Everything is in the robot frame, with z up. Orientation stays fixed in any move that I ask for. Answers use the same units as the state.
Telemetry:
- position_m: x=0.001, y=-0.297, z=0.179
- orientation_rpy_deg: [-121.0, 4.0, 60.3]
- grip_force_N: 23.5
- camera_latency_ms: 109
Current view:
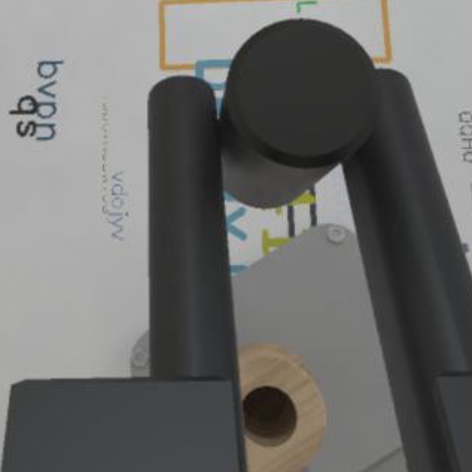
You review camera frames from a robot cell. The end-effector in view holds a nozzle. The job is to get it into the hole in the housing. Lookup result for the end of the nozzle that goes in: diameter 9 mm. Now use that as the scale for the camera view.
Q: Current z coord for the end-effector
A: 0.179 m

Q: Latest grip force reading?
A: 23.5 N
